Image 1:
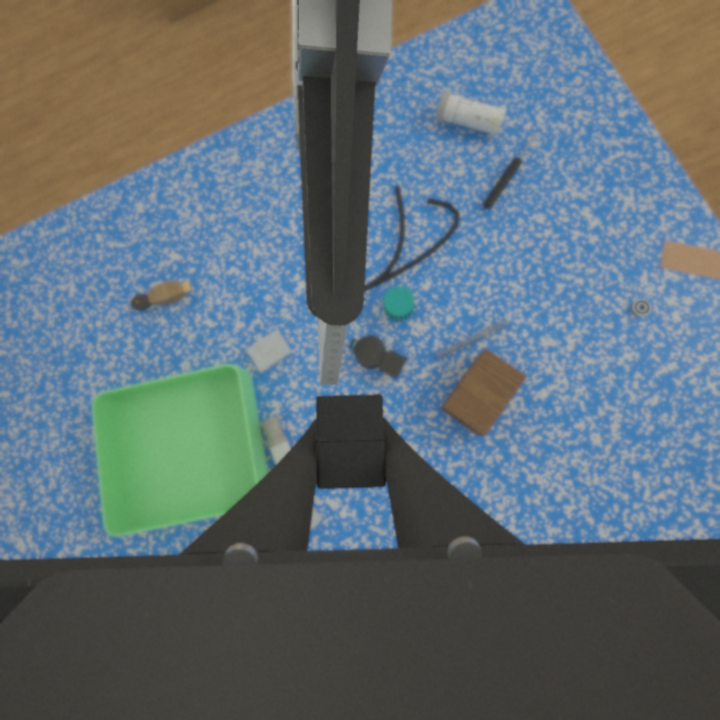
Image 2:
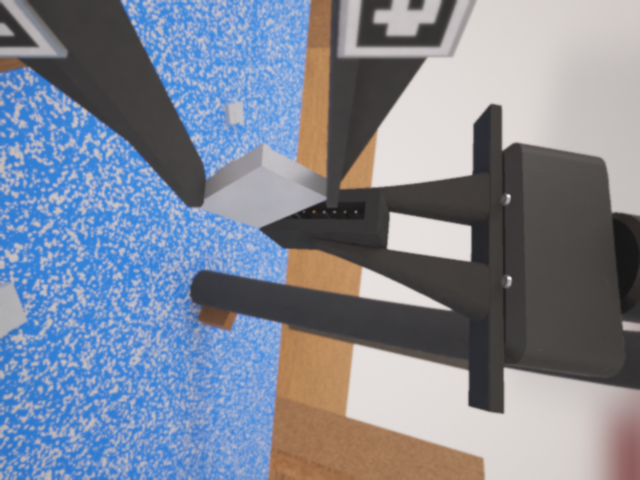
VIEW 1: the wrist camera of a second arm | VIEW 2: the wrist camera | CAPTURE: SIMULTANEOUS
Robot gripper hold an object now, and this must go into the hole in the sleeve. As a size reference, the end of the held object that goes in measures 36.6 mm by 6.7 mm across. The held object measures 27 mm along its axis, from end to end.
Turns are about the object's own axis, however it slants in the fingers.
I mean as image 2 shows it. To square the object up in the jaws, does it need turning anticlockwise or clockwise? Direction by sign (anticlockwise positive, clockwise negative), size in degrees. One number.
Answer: 1
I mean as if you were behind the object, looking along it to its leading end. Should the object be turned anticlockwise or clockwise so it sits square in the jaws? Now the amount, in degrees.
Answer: anticlockwise, 1 degree
